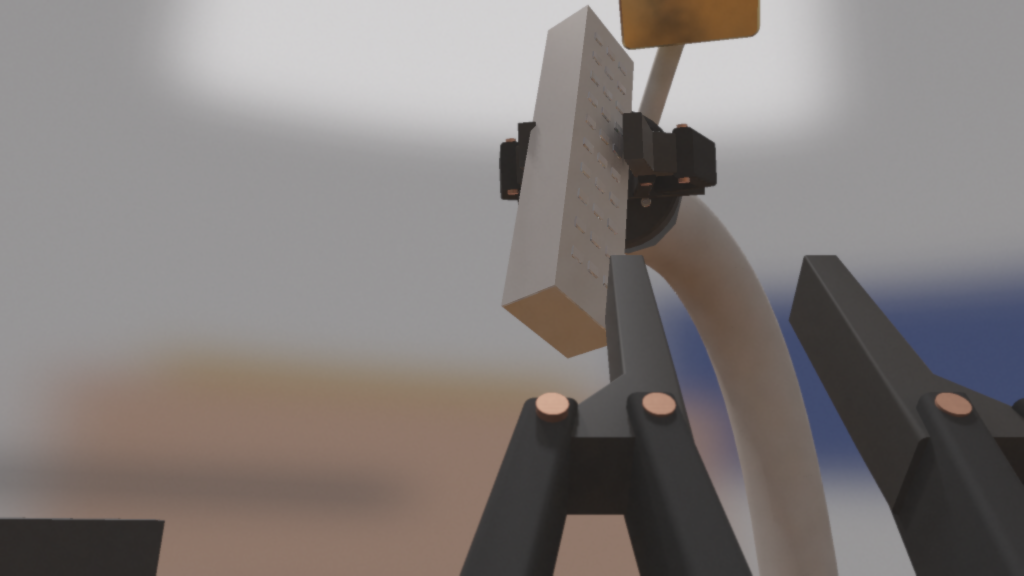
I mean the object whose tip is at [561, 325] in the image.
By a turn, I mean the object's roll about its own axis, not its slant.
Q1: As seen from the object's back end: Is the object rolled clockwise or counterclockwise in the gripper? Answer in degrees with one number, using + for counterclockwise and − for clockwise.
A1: -28.5
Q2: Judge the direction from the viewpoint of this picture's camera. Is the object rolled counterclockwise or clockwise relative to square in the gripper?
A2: counterclockwise
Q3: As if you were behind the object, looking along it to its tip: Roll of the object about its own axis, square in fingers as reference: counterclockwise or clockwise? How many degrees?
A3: 28.5 degrees clockwise
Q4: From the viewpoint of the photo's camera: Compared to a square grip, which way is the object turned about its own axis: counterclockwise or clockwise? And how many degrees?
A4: 28.5 degrees counterclockwise
